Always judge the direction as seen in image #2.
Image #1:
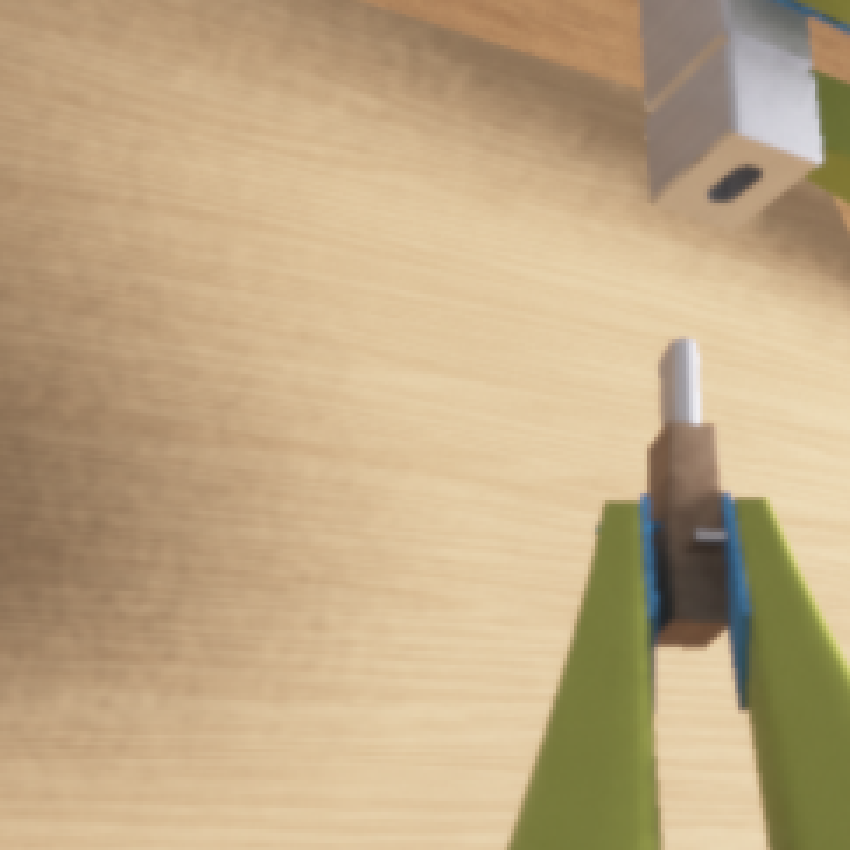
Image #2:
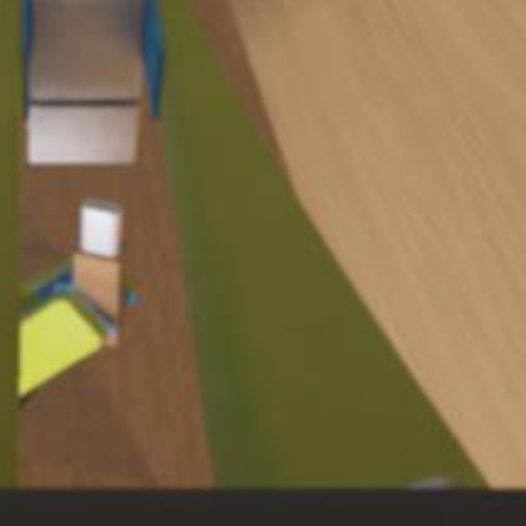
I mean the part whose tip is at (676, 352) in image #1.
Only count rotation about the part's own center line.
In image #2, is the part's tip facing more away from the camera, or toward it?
Toward
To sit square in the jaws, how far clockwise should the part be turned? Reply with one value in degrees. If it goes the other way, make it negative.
14
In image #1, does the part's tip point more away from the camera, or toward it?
Away
